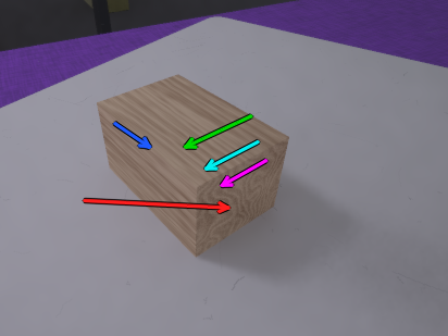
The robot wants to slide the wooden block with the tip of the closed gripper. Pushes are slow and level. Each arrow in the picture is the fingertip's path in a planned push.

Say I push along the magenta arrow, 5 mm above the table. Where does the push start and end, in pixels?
From [265, 160] to [222, 185]

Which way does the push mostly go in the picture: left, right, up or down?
left

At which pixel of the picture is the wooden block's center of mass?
[185, 154]

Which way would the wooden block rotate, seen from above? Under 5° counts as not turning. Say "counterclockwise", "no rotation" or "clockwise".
clockwise
